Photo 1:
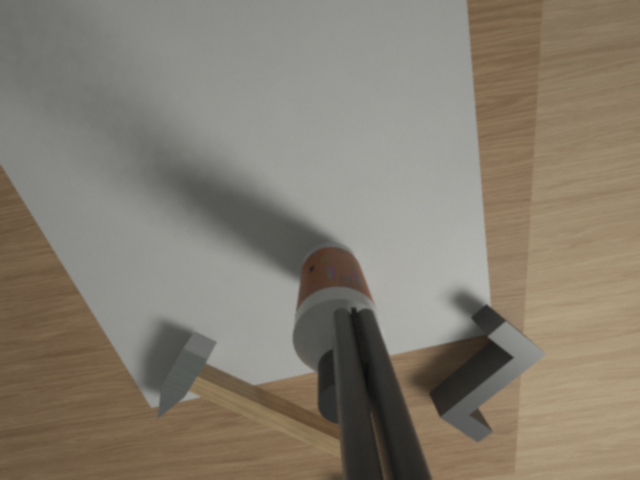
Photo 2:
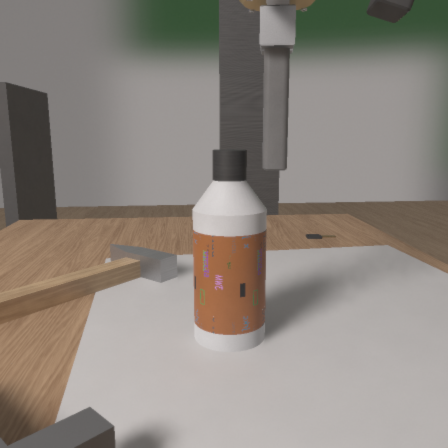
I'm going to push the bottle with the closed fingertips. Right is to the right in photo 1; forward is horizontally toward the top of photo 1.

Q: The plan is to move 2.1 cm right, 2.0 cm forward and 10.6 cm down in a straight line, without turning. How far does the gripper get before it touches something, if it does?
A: All the way
